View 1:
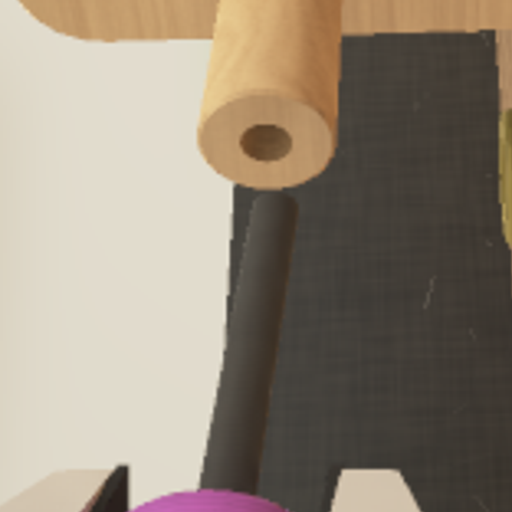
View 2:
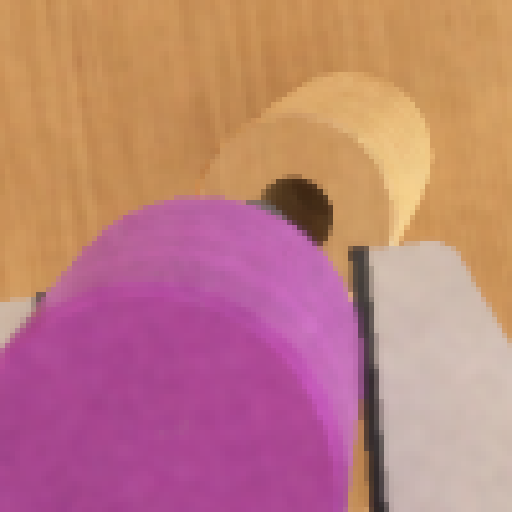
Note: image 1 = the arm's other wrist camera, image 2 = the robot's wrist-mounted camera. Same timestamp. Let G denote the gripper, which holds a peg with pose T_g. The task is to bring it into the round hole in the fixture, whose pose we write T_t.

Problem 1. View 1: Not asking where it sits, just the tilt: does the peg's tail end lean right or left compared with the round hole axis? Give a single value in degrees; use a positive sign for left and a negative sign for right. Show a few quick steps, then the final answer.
Tip at (275, 208)
20 mm back along its center line: (244, 393)
If it were straight, that would be at (257, 400)
The difference has a component of 14.3 px left
At about 12.68 px/mm, that's 14.3 / 12.68 = 1.1 mm
Its tail end leans asin(1.1 / 20) = 3° that way, so its tip points right
Final answer: 3
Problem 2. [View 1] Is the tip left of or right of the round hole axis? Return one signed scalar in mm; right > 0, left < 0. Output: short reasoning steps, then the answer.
Tip at (275, 208), round hole at (266, 143)
Gap along the axis ≈ 8.3 mm
Pushed straight in, it lands at (281, 143)
Its miss has a component of 15.6 px right
Scale that way ≈ 10.23 px/mm
Offset = 15.6 / 10.23 = 1.5 mm
Final answer: 1.5
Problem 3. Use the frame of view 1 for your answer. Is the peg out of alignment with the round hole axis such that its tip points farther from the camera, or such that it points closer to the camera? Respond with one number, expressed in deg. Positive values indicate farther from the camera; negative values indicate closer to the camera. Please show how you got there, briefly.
If it were straight, the peg would be seen about 48° from end-on
It's seen about 46° from end-on
Its tail end leans 48 - 46 = 2° closer to the camera, so its tip points farther from the camera
Final answer: 2
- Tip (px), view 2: (254, 234)
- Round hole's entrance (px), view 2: (294, 216)
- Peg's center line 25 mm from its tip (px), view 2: (218, 320)
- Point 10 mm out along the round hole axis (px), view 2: (275, 237)
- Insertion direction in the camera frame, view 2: [0.15, 0.08, 0.99]
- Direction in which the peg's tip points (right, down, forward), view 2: [0.09, 0.04, 0.99]
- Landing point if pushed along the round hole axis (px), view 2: (271, 217)
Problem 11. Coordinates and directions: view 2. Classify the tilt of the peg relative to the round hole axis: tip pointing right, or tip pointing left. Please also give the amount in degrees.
3° left
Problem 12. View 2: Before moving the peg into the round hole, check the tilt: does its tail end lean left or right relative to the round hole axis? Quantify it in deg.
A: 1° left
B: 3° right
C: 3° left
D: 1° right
B
